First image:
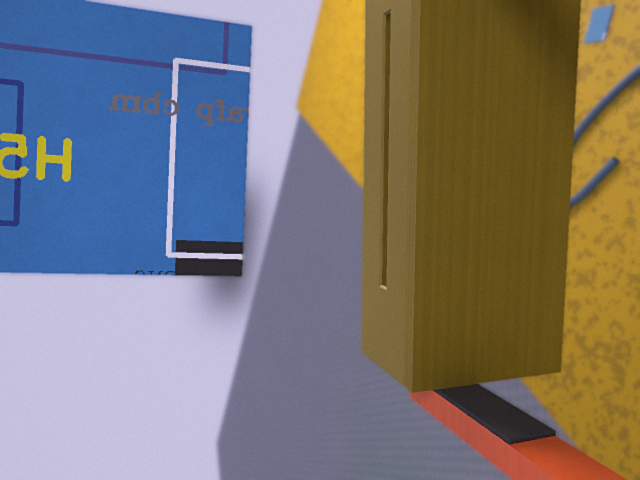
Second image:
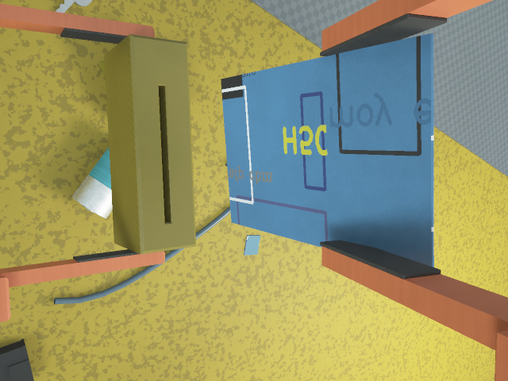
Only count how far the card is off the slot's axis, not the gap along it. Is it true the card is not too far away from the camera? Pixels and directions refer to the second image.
No

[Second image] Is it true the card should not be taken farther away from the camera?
Yes

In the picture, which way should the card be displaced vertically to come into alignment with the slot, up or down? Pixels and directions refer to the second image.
Up

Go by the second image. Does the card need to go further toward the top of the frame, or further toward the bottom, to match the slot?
Further toward the top

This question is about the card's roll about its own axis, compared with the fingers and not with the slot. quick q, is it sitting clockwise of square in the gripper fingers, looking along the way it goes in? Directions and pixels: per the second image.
no

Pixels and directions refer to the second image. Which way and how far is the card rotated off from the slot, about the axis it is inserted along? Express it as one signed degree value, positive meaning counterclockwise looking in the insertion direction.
+5°

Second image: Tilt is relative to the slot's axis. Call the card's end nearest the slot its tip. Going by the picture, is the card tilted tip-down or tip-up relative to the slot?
tip-up

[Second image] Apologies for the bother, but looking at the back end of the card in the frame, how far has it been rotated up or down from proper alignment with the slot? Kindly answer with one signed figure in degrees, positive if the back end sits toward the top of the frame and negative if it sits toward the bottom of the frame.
-4°

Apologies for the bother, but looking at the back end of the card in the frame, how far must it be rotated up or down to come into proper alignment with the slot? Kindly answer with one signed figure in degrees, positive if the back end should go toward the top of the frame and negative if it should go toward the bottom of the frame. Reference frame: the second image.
+4°
